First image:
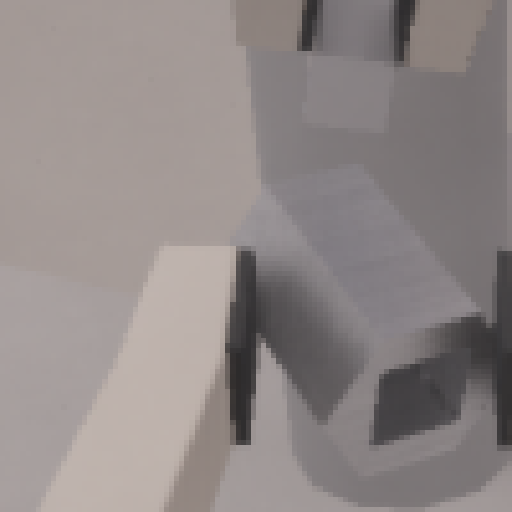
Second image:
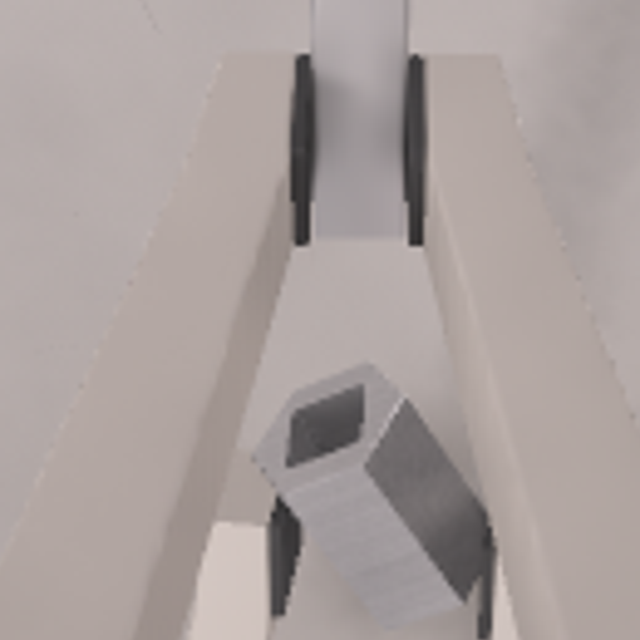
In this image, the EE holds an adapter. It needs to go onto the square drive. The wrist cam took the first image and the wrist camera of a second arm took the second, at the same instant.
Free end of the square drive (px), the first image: (349, 94)
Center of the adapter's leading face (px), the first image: (304, 242)
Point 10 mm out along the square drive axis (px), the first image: (347, 143)
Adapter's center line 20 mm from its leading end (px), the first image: (398, 368)
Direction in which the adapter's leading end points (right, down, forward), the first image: [-0.48, -0.62, 0.62]
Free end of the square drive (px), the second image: (360, 213)
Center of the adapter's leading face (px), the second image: (325, 425)
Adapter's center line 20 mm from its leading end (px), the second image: (408, 538)
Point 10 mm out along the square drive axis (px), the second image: (360, 290)
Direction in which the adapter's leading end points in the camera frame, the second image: [-0.48, -0.76, -0.44]
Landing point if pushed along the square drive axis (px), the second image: (323, 214)
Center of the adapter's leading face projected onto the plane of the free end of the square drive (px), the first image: (316, 88)
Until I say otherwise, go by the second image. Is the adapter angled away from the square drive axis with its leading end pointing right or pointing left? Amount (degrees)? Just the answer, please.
Left, 29°
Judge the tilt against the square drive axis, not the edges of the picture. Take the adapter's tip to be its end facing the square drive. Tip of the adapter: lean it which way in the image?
Right
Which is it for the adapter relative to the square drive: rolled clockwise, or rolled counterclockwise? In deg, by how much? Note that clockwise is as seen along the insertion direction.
Counterclockwise, 2°
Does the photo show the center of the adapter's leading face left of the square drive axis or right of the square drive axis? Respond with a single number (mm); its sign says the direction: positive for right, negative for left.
-3.9
